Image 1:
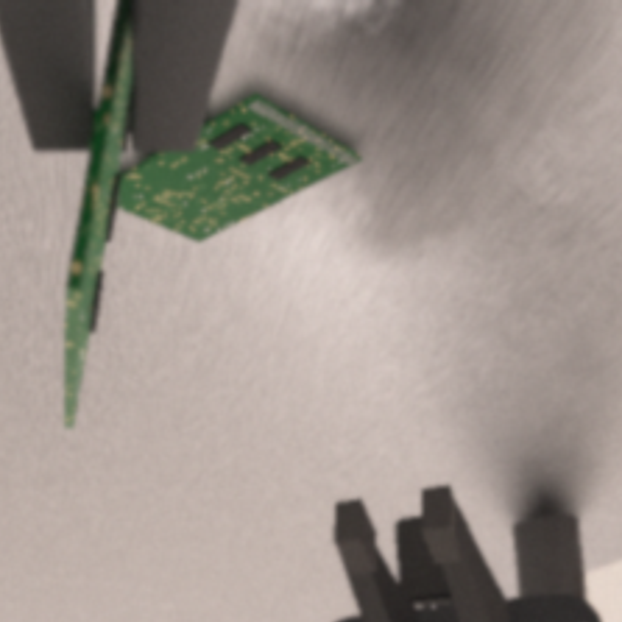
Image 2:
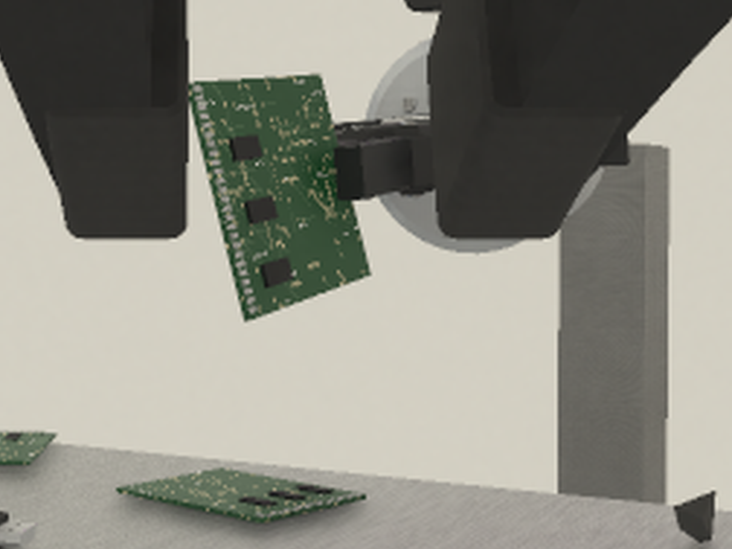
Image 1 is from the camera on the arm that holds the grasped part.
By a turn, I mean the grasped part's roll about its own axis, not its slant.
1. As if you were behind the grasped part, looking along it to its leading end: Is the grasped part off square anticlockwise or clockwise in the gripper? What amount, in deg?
clockwise, 10°
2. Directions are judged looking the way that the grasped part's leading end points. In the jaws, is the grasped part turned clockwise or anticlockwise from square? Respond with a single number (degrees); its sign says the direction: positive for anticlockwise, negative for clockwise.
-10
